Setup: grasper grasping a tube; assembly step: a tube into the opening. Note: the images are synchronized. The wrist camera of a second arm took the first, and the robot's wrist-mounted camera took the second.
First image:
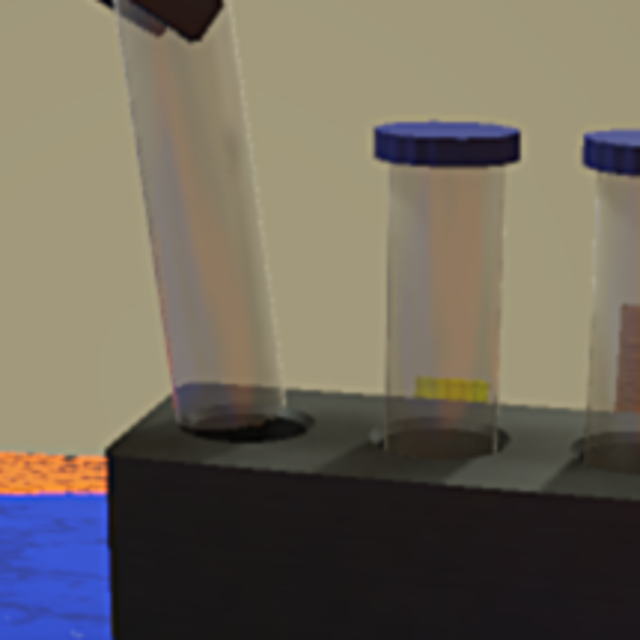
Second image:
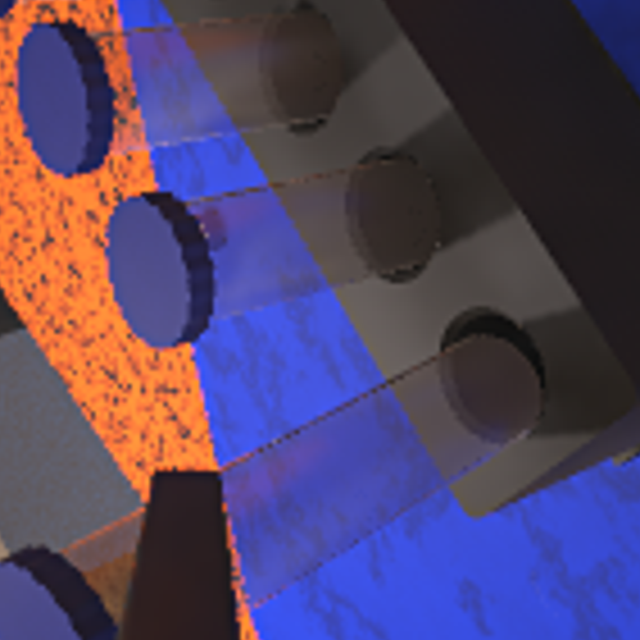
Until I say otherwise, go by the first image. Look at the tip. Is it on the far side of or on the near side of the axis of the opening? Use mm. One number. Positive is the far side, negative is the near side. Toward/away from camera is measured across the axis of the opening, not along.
-0.2
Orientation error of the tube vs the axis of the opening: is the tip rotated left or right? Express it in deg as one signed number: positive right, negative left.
7
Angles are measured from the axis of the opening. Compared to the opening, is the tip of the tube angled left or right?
Right.
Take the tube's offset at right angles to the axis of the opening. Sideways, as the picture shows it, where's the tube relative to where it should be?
Too far left
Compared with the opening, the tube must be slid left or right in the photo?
Right
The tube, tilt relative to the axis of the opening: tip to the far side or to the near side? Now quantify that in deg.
0 degrees
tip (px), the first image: (231, 416)
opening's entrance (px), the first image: (247, 422)
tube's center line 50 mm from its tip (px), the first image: (199, 189)
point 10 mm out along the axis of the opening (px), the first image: (246, 378)
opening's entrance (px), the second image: (490, 376)
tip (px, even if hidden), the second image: (495, 387)
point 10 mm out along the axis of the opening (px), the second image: (457, 388)
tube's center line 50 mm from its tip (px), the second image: (337, 479)
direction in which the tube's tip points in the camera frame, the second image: [0.73, -0.38, 0.57]
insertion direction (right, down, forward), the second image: [0.80, -0.29, 0.52]
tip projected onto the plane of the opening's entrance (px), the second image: (500, 385)
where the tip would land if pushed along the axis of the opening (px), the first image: (231, 422)
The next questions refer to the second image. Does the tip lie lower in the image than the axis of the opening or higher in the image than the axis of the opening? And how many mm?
lower, 2.7 mm
